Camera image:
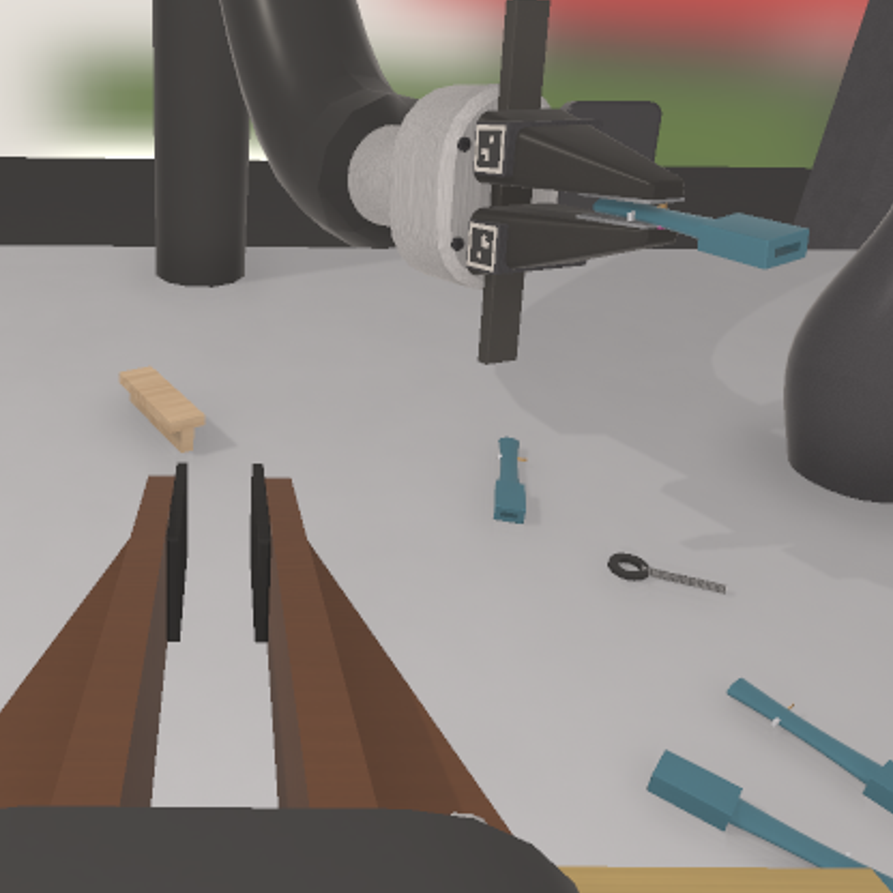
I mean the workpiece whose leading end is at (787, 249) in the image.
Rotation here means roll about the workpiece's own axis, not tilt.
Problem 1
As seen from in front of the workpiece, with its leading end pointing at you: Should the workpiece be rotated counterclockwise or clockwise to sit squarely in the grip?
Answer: clockwise
